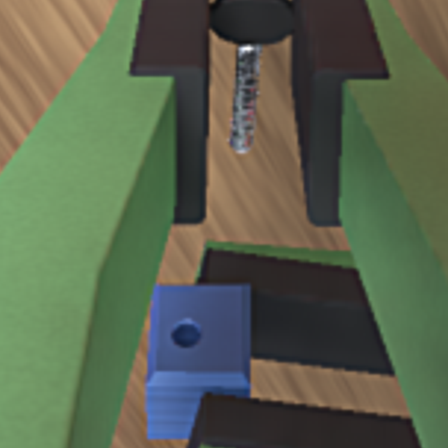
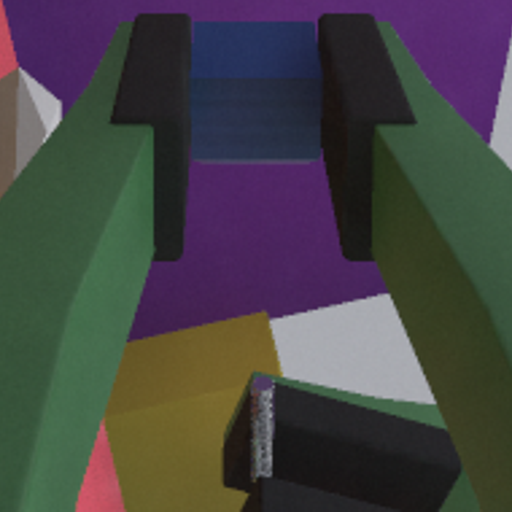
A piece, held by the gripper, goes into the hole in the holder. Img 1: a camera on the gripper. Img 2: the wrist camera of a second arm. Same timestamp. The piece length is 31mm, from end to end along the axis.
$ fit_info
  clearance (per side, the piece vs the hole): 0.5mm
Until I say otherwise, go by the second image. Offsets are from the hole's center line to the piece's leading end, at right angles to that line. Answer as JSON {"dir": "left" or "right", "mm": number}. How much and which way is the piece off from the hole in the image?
{"dir": "right", "mm": 1.0}
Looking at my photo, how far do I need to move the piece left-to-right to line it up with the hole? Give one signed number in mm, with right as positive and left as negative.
-1.0 mm
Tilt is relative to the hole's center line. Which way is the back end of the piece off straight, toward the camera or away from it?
Toward the camera, by 3°.
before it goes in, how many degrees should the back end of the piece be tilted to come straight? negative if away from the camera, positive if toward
-3°
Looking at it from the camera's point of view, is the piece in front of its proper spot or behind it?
front
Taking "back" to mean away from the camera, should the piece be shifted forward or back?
back
